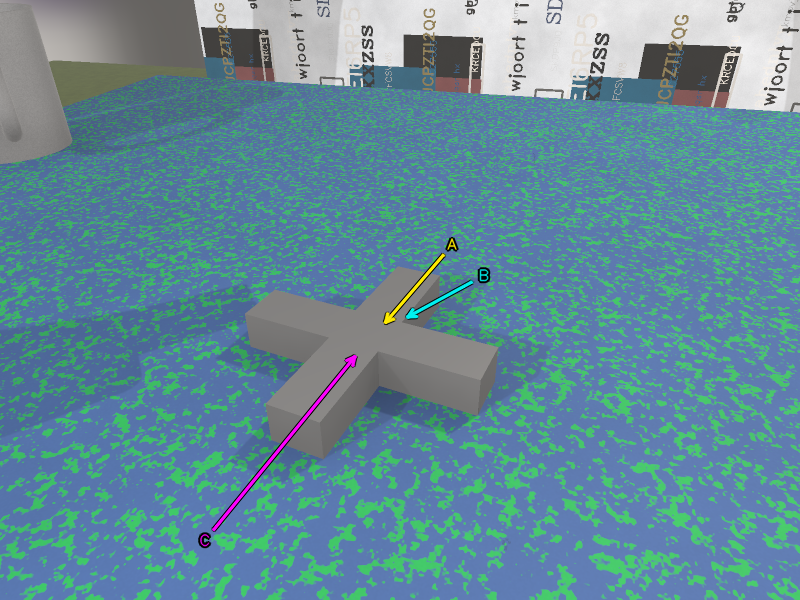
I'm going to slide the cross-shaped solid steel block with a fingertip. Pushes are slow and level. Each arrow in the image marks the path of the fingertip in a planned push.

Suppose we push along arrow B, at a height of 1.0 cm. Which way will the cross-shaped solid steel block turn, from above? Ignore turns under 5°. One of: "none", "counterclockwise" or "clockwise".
counterclockwise
